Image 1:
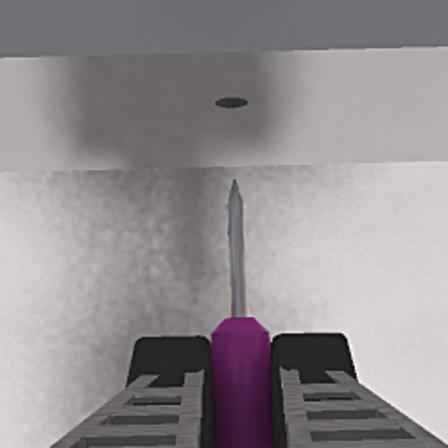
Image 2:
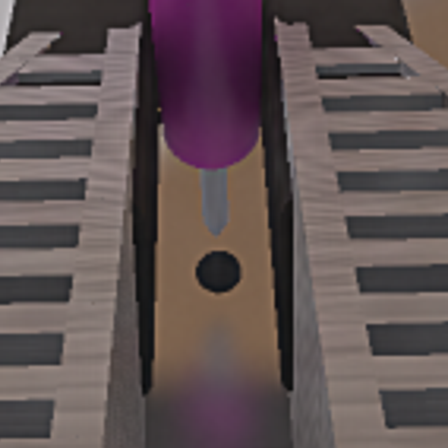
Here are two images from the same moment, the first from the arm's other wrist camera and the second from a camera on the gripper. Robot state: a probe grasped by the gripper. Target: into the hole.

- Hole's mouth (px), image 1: (231, 102)
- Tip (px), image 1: (234, 179)
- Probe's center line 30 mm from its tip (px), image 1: (243, 418)
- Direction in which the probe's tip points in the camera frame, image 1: [-0.04, -1.00, -0.01]
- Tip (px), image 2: (216, 235)
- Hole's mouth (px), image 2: (218, 271)
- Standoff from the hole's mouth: 9.8 mm
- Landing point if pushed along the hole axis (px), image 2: (217, 281)
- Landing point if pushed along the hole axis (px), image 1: (232, 100)
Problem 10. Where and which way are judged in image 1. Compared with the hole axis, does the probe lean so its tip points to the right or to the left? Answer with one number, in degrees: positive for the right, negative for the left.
0
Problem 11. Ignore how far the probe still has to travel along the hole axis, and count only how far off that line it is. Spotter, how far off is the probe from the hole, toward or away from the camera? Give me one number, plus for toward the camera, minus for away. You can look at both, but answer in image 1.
+1.0 mm
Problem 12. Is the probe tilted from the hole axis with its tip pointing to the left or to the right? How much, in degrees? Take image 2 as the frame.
0 degrees
